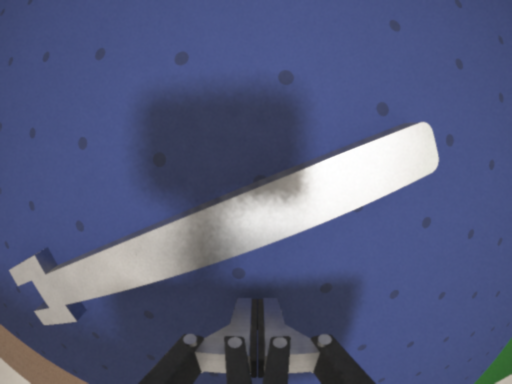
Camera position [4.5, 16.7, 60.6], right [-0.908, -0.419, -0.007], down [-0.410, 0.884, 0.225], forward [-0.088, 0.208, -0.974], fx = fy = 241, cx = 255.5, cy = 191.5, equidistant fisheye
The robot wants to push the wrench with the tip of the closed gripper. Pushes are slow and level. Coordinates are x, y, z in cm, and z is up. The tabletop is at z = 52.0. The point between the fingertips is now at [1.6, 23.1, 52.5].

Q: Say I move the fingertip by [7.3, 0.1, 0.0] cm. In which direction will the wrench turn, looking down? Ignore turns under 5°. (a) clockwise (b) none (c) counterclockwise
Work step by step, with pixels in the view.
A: The push goes from [257, 309] to [102, 241].
In the view, it goes mostly left.
The center of mass is at [134, 259].
The push's line passes through the center of mass.
Pushing left, through the center of mass, slides it with almost no turn.
Answer: b
